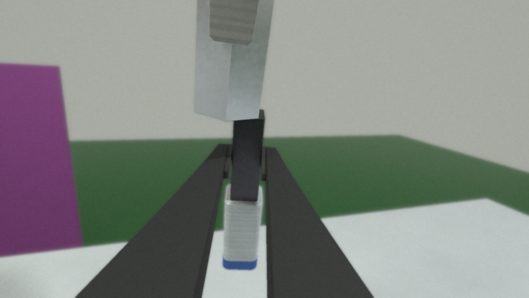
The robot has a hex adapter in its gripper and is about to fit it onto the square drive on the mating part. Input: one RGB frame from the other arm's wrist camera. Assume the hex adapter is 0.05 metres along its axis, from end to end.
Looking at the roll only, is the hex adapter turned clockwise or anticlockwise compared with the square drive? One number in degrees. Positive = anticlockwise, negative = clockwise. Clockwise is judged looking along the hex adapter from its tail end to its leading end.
+2
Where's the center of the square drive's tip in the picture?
(249, 113)
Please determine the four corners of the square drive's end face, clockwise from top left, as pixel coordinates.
(234, 107), (263, 109), (265, 119), (233, 117)
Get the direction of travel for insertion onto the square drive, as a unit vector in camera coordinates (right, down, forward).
[-0.09, 0.90, 0.44]
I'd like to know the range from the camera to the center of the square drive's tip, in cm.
11.8 cm
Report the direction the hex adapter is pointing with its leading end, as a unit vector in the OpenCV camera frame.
[-0.14, 0.90, 0.41]
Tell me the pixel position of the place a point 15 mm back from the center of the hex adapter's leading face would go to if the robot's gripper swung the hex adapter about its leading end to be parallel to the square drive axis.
(228, 72)
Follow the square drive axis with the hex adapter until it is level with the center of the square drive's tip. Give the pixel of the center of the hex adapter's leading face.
(226, 112)
